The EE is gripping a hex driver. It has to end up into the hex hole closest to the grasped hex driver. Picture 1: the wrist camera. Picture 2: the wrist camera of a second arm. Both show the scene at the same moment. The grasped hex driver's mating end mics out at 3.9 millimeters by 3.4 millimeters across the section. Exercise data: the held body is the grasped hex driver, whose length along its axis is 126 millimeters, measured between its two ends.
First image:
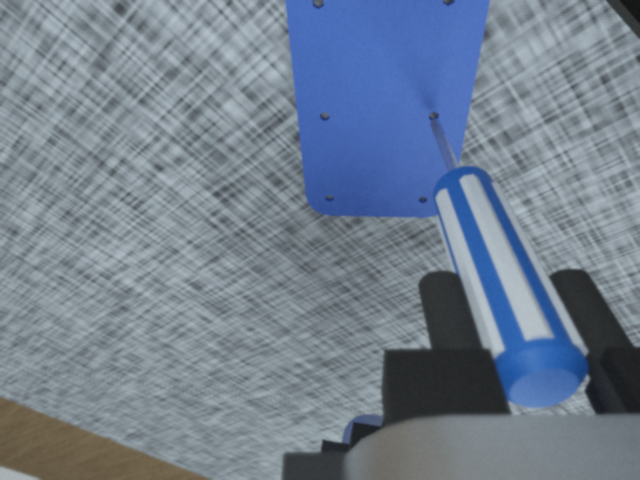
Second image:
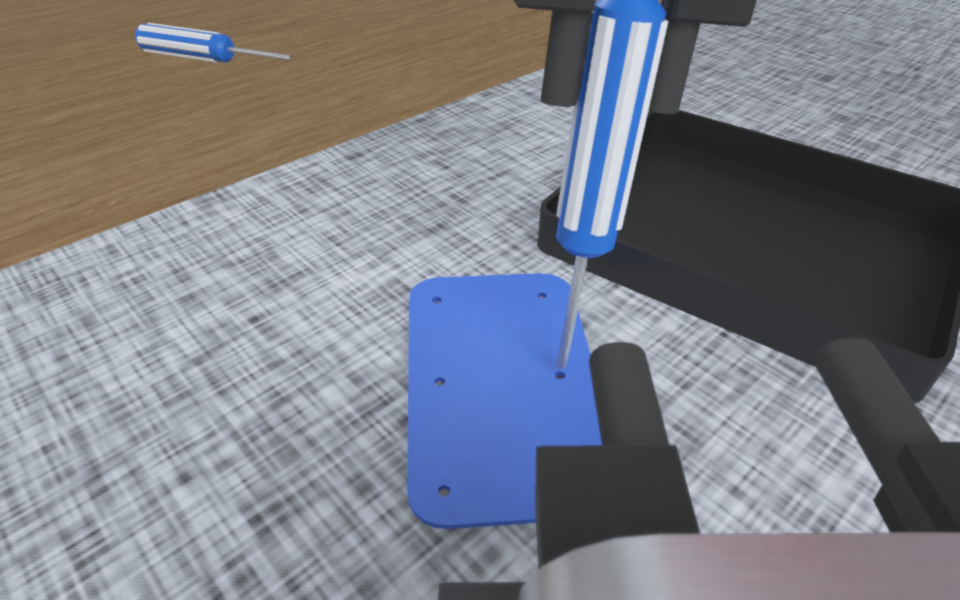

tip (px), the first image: x=434, y=122
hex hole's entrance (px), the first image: x=433, y=116
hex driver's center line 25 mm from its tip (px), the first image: x=446, y=151
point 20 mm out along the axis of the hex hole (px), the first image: x=437, y=144
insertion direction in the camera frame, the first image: [0.09, -0.72, 0.68]
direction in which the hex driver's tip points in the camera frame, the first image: [0.02, -0.62, 0.79]
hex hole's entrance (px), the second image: x=560, y=375
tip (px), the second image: x=561, y=366
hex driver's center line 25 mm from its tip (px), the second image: x=571, y=310
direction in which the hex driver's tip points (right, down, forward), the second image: [-0.09, 0.84, 0.54]
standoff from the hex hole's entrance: 4.7 mm
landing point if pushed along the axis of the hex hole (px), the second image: x=559, y=374
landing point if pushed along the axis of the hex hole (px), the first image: x=433, y=116
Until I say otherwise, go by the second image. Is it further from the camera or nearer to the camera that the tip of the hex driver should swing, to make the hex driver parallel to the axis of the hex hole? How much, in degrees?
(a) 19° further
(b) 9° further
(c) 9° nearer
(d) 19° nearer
b
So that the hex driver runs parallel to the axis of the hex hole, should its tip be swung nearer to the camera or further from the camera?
further
